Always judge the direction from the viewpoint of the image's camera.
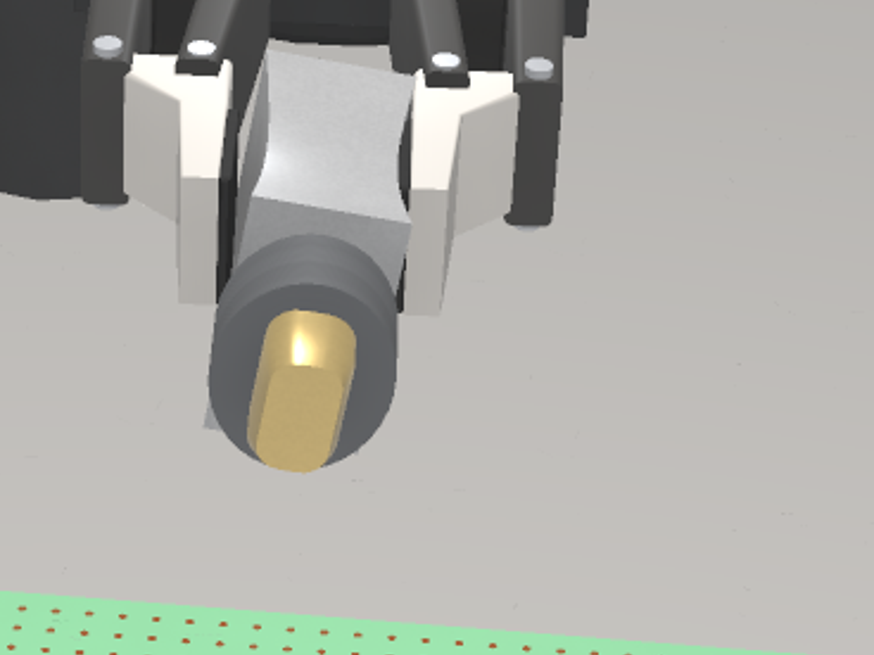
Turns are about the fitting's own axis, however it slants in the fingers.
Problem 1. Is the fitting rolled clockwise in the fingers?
yes
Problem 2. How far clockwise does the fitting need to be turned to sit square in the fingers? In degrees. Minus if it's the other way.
-8
